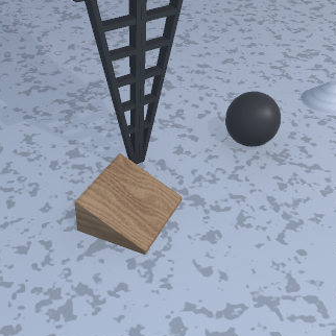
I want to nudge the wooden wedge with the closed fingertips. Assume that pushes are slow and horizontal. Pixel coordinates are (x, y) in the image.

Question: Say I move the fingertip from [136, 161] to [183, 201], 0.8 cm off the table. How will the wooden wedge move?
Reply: It slides, and turns clockwise by about 15° (seen from above).
